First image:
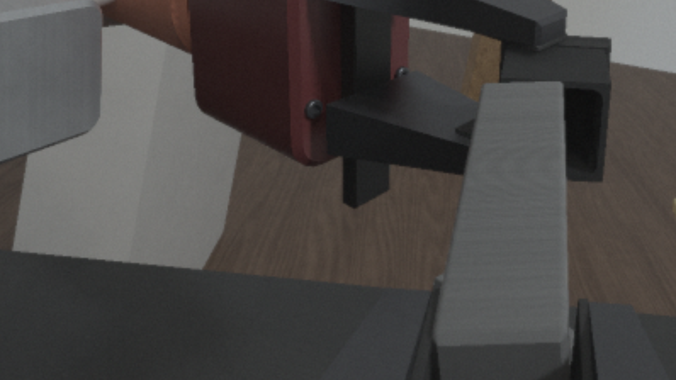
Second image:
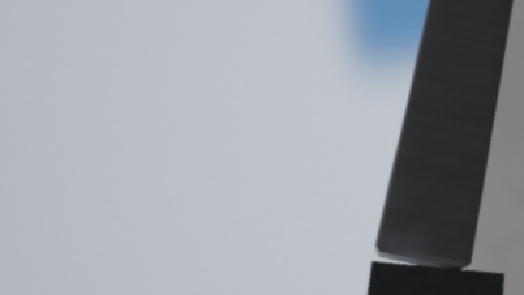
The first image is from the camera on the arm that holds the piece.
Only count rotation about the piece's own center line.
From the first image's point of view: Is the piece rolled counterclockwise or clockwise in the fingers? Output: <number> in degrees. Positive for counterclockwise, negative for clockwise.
7
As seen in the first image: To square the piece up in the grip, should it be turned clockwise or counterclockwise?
clockwise
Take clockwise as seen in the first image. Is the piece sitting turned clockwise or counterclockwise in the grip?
counterclockwise
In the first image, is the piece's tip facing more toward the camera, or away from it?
away
